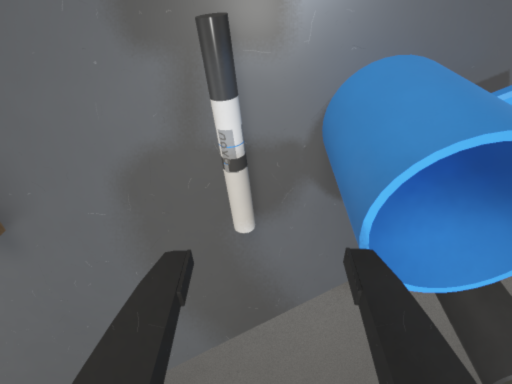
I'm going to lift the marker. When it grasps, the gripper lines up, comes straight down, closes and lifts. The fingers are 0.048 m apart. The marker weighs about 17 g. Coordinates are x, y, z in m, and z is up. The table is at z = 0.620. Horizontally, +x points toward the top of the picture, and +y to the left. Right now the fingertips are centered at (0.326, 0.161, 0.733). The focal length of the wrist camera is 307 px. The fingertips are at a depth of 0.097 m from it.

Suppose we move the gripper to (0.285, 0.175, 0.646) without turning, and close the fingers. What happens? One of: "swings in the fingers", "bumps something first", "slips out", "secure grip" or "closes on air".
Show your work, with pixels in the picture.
Open fingertips: (203, 194) and (279, 192)
Their height above the table: 0.026 m
Way in: clear.
Between the pads: nothing. They close 0.010 m short of it.
Answer: closes on air
